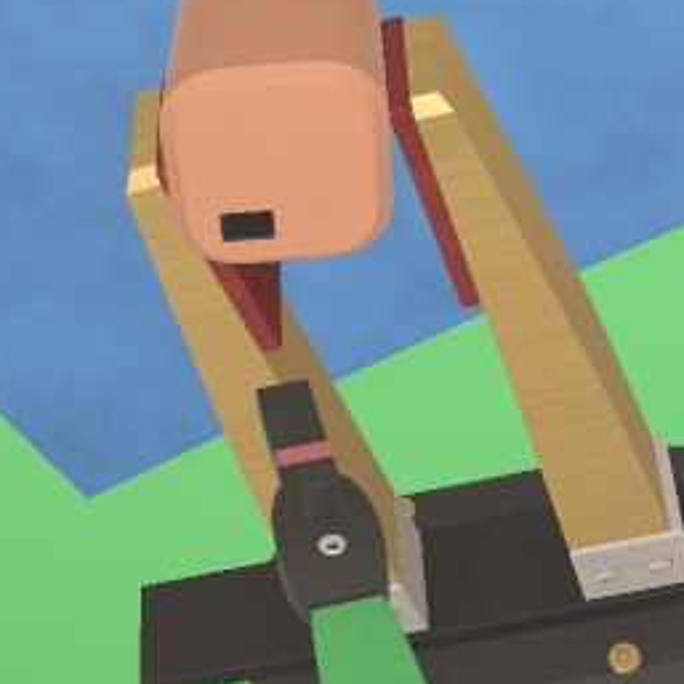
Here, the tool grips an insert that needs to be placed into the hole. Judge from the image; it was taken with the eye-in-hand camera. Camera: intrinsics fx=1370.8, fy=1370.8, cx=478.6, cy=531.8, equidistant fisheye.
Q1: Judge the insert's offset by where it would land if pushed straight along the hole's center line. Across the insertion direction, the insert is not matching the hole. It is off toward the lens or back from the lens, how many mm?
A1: Back from the lens, 2 mm.

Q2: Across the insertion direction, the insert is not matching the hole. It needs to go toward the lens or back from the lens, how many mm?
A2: Toward the lens, 2 mm.

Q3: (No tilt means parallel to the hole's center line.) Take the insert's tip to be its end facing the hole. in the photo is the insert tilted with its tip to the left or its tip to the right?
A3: left

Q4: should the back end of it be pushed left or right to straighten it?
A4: left

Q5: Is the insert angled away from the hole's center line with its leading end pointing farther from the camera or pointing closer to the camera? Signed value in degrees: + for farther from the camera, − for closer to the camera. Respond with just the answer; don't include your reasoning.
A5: 3

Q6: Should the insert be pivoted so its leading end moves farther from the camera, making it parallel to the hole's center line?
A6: no

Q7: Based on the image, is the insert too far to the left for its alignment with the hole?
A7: No

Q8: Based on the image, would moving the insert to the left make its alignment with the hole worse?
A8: No

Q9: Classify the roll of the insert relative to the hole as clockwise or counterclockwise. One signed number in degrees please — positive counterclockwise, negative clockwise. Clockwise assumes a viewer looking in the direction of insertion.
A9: 0

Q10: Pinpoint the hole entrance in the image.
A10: (247, 226)

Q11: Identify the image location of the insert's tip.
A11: (282, 395)

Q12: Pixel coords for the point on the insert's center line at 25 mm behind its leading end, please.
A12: (354, 630)

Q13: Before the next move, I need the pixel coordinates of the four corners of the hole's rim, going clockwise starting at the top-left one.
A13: (221, 215), (270, 211), (273, 236), (224, 240)

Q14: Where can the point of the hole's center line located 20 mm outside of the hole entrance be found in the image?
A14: (241, 372)

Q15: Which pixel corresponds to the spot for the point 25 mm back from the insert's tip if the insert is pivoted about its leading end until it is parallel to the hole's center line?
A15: (284, 649)

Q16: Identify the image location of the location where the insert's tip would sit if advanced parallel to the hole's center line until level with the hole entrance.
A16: (284, 242)
